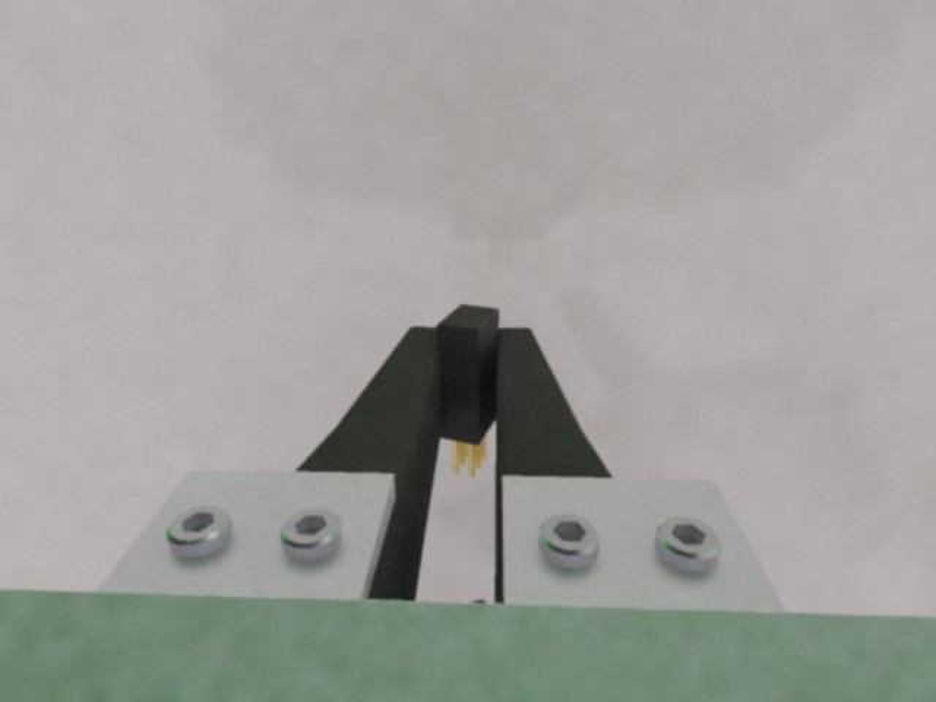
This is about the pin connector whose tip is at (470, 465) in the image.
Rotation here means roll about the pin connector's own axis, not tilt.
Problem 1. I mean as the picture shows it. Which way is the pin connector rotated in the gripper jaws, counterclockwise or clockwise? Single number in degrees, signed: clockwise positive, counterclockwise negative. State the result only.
19
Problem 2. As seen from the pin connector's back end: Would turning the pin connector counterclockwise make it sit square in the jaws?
Yes
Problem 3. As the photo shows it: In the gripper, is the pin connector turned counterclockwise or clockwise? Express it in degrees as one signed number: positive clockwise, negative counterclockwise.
19
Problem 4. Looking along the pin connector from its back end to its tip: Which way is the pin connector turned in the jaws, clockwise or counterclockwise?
Clockwise
